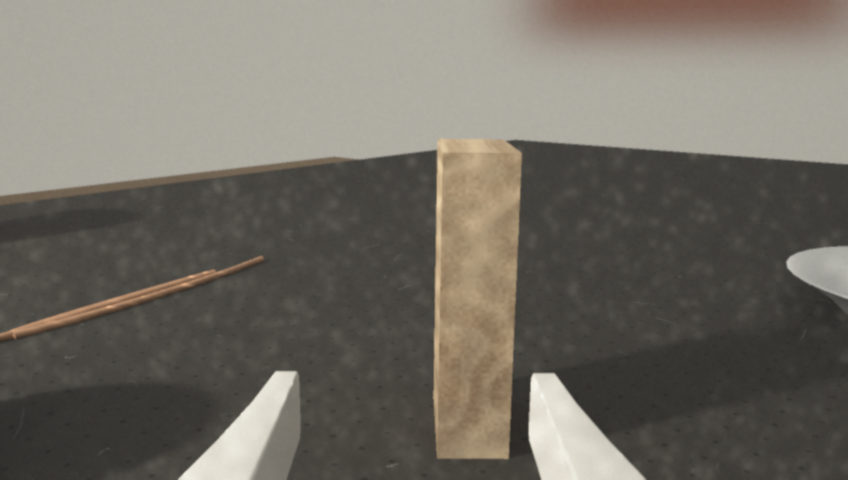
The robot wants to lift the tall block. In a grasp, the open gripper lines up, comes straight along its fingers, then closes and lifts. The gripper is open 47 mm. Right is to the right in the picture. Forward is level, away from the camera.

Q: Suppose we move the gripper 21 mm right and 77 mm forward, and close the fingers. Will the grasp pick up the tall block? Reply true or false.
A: true
